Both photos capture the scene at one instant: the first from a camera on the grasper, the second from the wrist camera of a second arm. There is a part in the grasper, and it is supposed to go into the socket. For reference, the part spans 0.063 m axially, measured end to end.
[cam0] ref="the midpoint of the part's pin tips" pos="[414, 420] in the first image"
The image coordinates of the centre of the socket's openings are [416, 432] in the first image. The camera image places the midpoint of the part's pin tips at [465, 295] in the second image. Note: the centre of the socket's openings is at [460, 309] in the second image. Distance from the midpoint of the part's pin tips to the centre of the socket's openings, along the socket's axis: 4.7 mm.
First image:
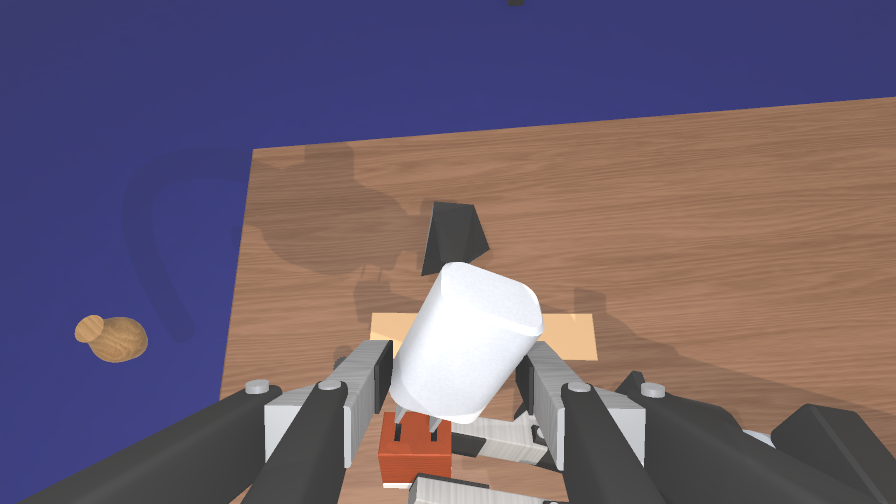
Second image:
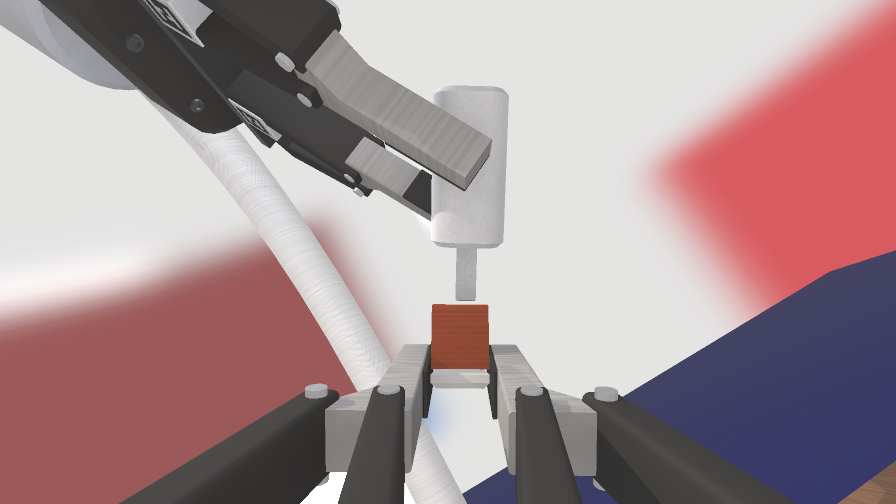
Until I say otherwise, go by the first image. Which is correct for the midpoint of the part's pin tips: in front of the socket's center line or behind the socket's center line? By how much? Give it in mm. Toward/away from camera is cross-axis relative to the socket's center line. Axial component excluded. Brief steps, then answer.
The first image: tip at [414, 420], socket at [416, 432]
The second image: tip at [465, 295], socket at [460, 309]
Let g be the gap along the axis, d the offset away from the first image's camera, and s the offset to the right in the first image
s ≈ -0.3 mm
In the first image it looks 4.0 mm out along the axis: 0.53 g + 0.85 d = 4.0
In the second image it looks 4.5 mm out along the axis: 0.99 g - 0.02 d + 0.13 s = 4.5
Solving: g = 4.6 mm, d = 1.8 mm
So: 1.8 mm behind
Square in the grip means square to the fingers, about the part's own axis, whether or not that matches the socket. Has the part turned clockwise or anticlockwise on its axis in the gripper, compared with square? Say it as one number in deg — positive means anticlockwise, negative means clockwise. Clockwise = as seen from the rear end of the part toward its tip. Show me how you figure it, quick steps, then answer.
Across its tip, its midline runs from [394, 415] to [433, 425]
Square in the fingers, that would run from [394, 415] to [433, 425]
So it's rolled about 0°
So: 0
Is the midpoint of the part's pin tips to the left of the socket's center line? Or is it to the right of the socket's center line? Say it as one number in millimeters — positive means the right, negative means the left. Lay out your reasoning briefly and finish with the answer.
Tip at [414, 420], socket at [416, 432]
Gap along the axis ≈ 4.7 mm
Pushed straight in, it lands at [414, 427]
Its miss has a component of 0.8 px to the left
Scale that way ≈ 2.86 px/mm
Offset = 0.8 / 2.86 = 0.3 mm
So: -0.3
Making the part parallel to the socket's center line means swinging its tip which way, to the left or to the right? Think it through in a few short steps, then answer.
Tip at [414, 420]
50 mm back along its center line: [475, 324]
If it were straight, that would be at [405, 316]
The difference has a component of 69.6 px to the right
At about 3.49 px/mm, that's 69.6 / 3.49 = 19.9 mm
Its rear end leans asin(19.9 / 50) = 23° that way, so its tip points to the left
So: right
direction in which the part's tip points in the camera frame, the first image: [-0.40, 0.75, 0.53]
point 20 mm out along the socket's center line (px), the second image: [460, 249]
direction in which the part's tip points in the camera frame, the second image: [-0.02, 0.99, 0.15]
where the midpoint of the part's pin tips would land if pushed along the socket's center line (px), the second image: [465, 309]
